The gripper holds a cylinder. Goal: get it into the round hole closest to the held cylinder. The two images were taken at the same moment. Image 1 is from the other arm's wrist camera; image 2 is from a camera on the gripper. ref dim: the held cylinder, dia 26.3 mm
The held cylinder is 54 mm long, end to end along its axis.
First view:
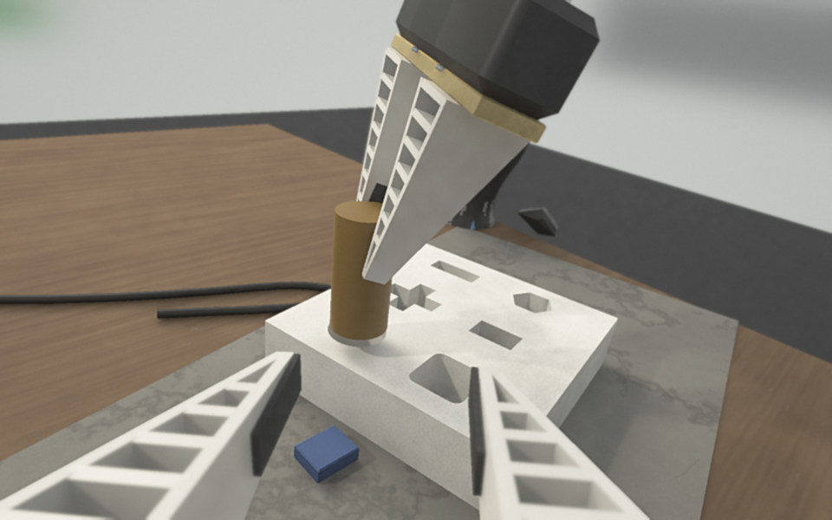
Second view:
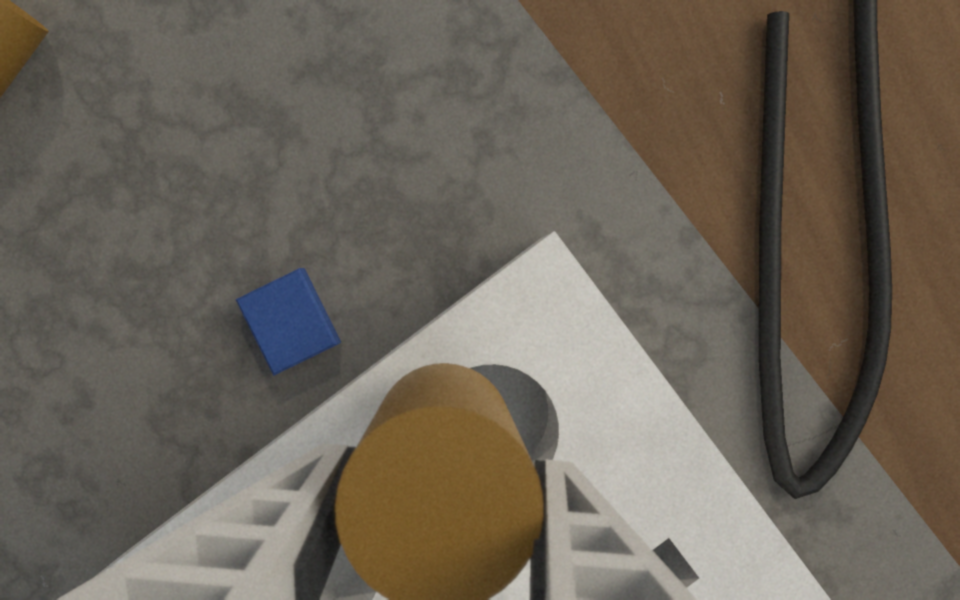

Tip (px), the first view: (358, 324)
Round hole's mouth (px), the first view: (357, 329)
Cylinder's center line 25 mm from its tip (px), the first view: (362, 274)
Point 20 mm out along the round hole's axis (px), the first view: (360, 293)
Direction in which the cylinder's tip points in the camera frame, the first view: [-0.10, 0.91, 0.40]
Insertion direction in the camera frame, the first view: [-0.12, 0.90, 0.42]
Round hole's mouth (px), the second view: (491, 431)
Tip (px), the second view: (443, 430)
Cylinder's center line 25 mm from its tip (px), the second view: (442, 458)
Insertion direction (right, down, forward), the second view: [-0.01, -0.03, 1.00]
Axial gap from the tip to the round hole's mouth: 9.6 mm
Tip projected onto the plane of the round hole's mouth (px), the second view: (444, 420)
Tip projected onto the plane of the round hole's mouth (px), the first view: (357, 341)
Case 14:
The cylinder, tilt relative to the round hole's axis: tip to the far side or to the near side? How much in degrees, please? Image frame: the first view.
Near side, 1°
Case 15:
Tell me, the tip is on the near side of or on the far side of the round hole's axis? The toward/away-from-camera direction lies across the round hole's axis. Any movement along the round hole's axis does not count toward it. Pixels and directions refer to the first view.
Near side
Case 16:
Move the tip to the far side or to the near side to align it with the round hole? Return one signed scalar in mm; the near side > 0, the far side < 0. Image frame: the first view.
-10.0
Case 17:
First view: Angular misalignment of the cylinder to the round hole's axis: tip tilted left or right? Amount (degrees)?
Right, 1°
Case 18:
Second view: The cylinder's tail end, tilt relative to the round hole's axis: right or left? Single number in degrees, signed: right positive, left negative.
+1
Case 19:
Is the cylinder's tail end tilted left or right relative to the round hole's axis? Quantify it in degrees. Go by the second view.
Right, 1°
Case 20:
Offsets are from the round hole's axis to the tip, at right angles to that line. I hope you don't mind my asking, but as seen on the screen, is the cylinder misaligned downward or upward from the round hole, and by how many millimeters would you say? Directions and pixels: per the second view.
Upward, 2.3 mm
